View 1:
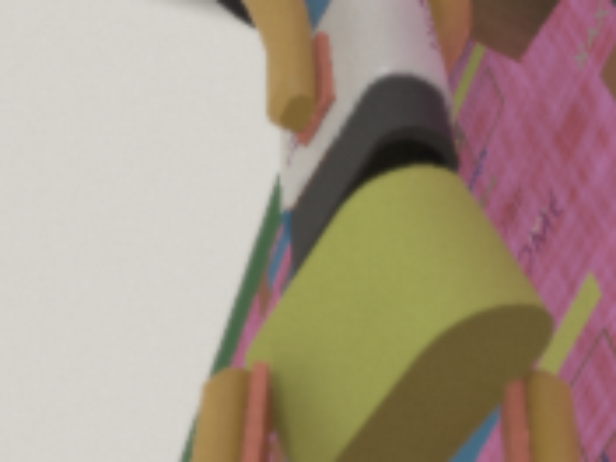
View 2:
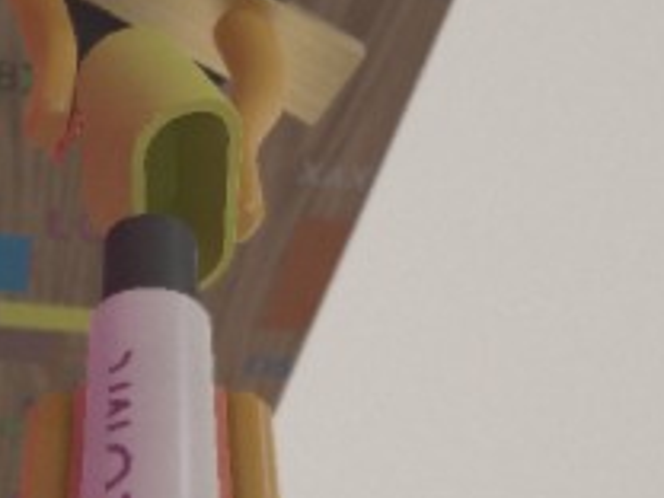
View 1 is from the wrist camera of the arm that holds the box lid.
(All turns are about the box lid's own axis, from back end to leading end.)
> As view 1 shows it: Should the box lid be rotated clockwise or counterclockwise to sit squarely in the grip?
counterclockwise
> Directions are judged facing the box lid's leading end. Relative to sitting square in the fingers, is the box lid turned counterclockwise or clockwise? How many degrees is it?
counterclockwise, 33 deg
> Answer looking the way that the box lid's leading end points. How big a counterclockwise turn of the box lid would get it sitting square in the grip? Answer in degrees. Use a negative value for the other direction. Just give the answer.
33
